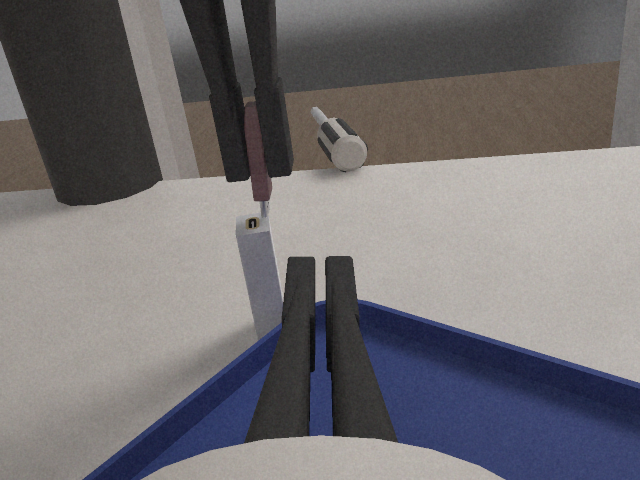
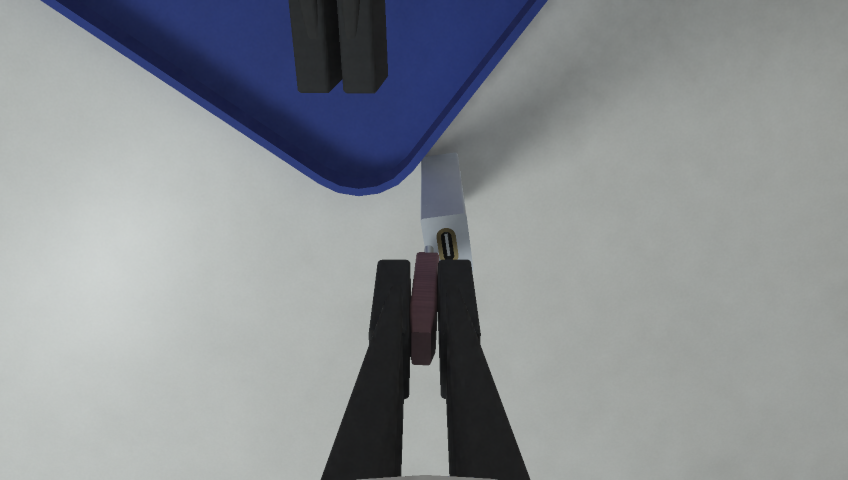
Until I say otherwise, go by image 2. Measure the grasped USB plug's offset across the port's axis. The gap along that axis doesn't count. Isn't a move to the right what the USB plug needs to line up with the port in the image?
Yes

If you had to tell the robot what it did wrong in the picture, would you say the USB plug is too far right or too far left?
I'd say it's too far left.

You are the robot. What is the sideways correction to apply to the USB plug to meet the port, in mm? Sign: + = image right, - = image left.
+5.1 mm

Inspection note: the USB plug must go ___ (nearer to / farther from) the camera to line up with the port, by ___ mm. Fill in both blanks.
Nearer to, 2.3 mm

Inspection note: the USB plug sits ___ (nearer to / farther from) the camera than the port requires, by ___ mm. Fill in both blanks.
Farther from, 2.3 mm

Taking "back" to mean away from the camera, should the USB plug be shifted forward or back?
forward

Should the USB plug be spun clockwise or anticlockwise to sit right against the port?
anticlockwise

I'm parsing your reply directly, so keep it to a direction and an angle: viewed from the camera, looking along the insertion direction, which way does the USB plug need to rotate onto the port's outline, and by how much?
counterclockwise 8°

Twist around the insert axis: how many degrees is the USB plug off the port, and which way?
8°, clockwise

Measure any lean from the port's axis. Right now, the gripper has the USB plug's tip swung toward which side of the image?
Right
